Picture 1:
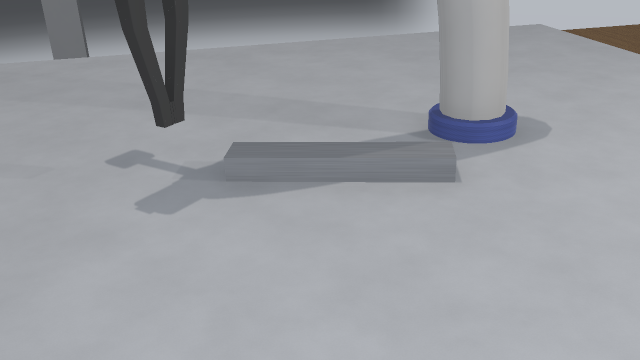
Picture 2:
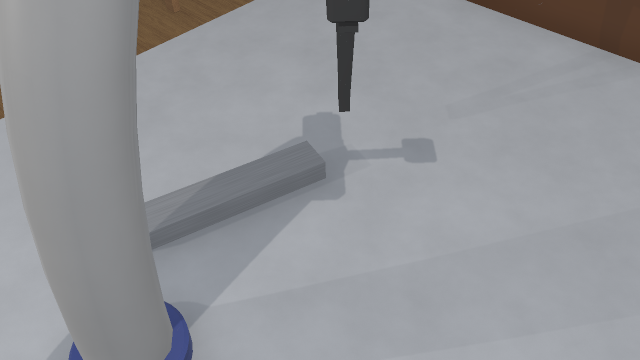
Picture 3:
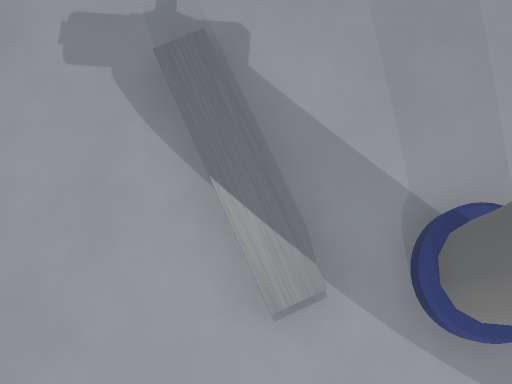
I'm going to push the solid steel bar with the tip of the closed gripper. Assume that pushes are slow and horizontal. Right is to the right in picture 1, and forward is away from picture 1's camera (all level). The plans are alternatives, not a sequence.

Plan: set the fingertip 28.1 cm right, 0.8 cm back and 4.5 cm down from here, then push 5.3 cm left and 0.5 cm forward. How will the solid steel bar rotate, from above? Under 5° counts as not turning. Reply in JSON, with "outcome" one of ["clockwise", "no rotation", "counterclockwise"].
{"outcome": "no rotation"}

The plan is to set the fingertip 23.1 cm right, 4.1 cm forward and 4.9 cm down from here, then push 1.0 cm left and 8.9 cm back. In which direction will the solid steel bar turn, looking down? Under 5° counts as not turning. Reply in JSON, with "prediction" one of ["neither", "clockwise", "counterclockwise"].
{"prediction": "clockwise"}

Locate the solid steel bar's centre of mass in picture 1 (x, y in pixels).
(339, 161)
